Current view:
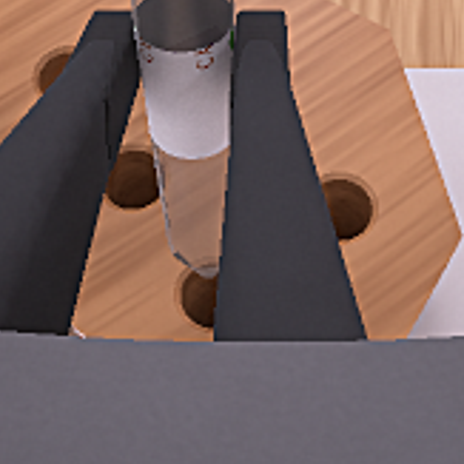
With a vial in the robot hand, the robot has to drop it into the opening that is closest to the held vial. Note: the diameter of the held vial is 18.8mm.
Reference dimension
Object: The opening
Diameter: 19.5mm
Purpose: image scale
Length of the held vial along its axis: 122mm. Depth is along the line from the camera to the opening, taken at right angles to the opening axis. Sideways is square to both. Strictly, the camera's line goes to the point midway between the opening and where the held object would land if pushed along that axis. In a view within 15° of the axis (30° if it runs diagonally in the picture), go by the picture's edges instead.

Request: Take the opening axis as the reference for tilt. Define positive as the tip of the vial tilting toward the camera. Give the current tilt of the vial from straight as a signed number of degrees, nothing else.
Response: 12

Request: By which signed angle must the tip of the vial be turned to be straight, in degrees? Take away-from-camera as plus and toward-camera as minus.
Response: +12°

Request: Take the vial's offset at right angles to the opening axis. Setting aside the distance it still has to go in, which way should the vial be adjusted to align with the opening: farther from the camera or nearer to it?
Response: Nearer

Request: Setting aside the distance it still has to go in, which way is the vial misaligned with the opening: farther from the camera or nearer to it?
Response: Farther
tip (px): x=208, y=270
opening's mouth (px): x=213, y=293
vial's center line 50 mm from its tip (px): x=196, y=155

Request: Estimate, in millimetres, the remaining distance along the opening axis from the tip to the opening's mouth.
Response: Hard to tell from this far: probably 0 to 16 mm. A closer look would help.
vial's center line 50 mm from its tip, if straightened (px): x=183, y=205
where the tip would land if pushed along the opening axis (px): x=213, y=282
